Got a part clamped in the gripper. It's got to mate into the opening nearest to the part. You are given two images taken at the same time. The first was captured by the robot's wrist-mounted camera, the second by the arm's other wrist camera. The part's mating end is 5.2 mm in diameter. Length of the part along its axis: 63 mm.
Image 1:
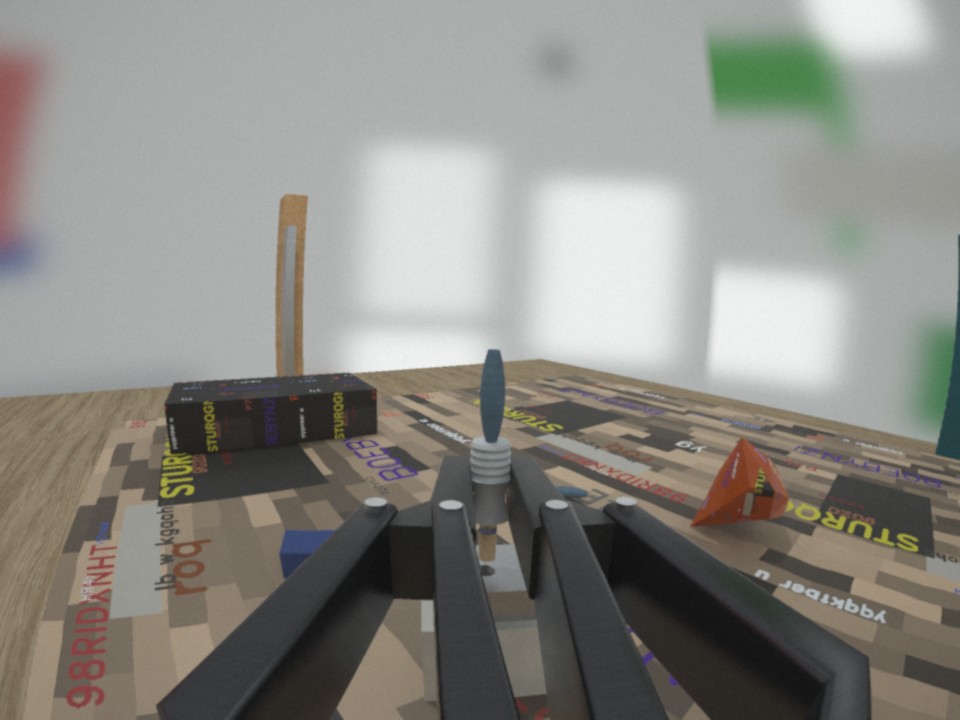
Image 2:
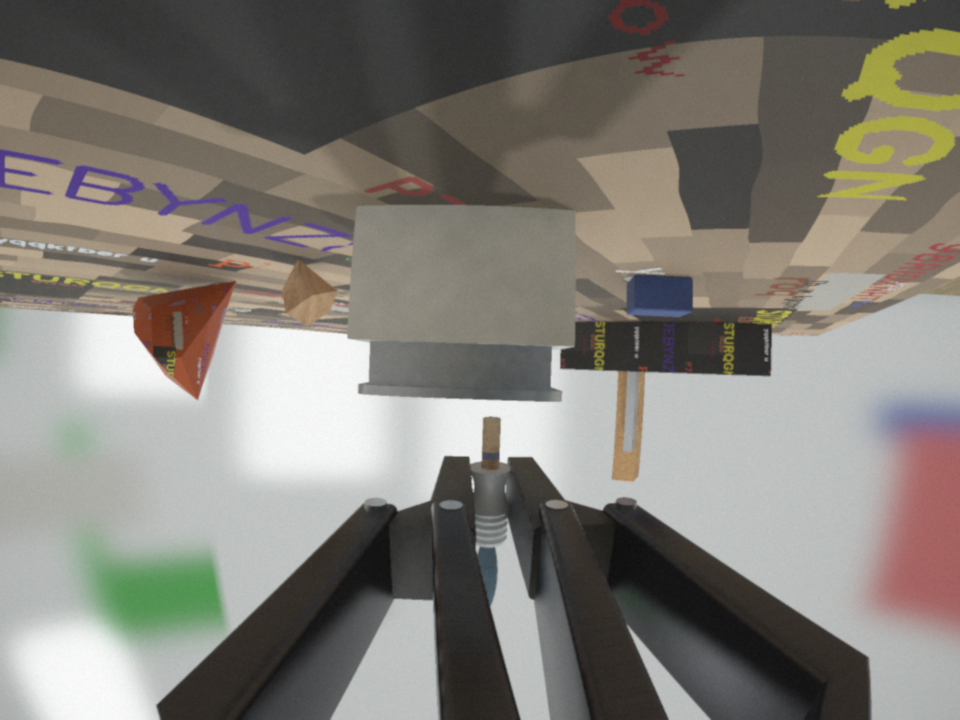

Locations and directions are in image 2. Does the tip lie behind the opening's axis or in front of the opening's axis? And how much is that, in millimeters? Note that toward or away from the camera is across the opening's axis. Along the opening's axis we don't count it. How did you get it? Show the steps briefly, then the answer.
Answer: Image 2: tip at [491, 417], opening at [492, 397]
Image 1: tip at [486, 558], opening at [485, 570]
Let g be the gap along the axis, d the offset away from image 2's camera, and s the offset to the right in image 2
s ≈ 0.0 mm
In image 2 it looks 5.8 mm out along the axis: 1.0 g - 0.08 d = 5.8
In image 1 it looks 3.9 mm out along the axis: 0.81 g + 0.57 d - 0.1 s = 3.9
Solving: g = 5.7 mm, d = -1.3 mm
Final answer: in front, 1.3 mm
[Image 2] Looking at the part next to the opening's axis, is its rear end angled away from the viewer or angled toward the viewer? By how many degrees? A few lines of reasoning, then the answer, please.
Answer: Tip at [491, 417]
50 mm back along its center line: [486, 573]
If it were straight, that would be at [485, 579]
The difference has a component of 5.7 px away from the viewer
At about 1.46 px/mm, that's 5.7 / 1.46 = 3.9 mm
Its rear end leans asin(3.9 / 50) = 4° that way, so its tip points toward the viewer
Final answer: away, 4 degrees
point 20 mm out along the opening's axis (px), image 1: [488, 516]
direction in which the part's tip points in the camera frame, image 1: [-0.03, 1.00, 0.07]
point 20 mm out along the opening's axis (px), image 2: [489, 466]
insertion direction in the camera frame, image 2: [0.03, -1.00, 0.01]
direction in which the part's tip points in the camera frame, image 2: [0.03, -1.00, -0.07]
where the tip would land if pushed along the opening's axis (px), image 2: [492, 397]
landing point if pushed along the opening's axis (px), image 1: [486, 572]
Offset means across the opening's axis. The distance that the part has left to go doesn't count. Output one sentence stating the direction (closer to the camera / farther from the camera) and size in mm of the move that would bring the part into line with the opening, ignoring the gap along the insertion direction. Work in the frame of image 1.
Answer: Move it 1.4 mm farther from the camera.
